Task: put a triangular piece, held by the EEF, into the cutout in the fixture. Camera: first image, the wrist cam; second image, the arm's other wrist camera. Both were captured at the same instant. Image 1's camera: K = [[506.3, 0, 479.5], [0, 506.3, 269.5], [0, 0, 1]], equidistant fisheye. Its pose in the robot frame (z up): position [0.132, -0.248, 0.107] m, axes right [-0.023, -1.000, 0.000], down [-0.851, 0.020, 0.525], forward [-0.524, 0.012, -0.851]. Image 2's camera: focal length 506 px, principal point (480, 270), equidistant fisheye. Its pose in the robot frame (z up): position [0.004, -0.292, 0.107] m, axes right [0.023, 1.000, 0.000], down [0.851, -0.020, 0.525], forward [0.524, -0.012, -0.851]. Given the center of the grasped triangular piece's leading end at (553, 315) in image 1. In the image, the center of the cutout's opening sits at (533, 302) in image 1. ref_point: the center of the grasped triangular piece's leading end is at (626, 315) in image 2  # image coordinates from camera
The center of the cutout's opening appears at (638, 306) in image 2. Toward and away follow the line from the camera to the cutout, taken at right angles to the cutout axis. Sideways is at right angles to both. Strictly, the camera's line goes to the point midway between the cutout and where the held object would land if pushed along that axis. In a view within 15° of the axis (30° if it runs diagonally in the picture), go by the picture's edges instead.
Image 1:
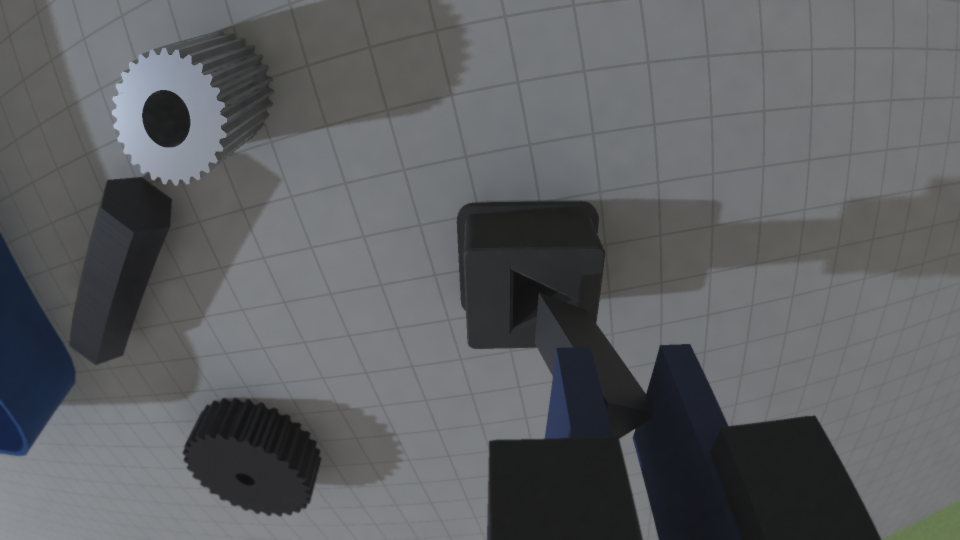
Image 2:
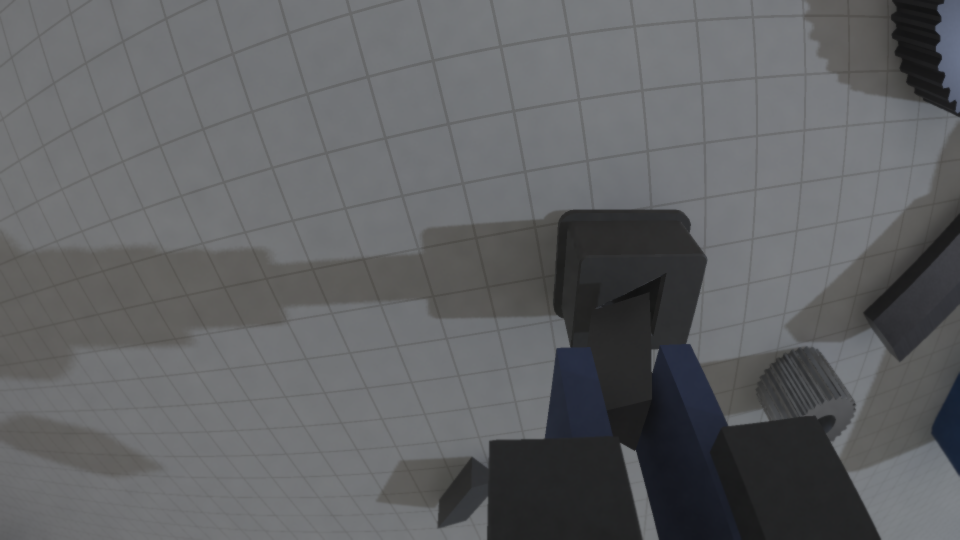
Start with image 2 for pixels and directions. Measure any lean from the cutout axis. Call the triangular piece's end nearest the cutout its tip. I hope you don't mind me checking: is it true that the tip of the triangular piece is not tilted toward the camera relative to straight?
Yes

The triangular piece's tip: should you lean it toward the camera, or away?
toward

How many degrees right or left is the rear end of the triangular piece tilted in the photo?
13° left.

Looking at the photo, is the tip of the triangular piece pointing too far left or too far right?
It's pointing too far right.

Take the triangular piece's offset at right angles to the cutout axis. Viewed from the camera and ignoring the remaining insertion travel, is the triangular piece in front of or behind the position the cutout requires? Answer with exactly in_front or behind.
in_front

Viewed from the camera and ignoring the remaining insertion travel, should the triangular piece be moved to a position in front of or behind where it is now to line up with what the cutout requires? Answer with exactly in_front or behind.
behind
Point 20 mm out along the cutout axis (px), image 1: (542, 364)
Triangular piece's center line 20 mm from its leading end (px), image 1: (593, 379)
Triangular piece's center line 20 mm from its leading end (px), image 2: (623, 378)
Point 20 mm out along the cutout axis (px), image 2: (663, 366)
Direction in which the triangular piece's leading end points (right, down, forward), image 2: [0.25, -0.50, 0.83]
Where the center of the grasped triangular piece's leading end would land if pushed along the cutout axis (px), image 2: (622, 304)
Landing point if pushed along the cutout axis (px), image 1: (551, 304)
